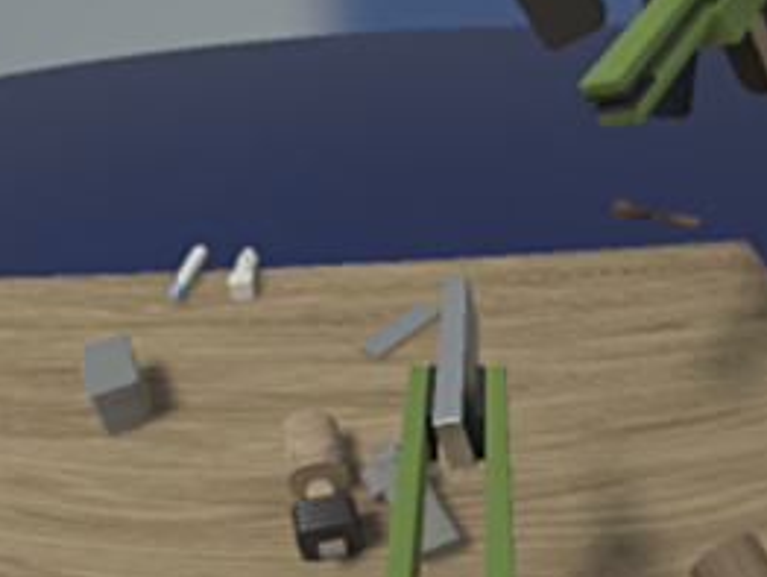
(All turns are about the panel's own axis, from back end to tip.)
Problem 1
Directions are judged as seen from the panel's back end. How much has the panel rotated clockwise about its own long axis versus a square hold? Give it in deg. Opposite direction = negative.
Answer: -12
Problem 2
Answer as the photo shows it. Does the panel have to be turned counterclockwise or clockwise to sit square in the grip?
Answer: clockwise
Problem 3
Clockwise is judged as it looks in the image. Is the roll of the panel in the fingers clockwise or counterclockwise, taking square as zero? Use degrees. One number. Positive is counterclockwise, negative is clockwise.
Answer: 12
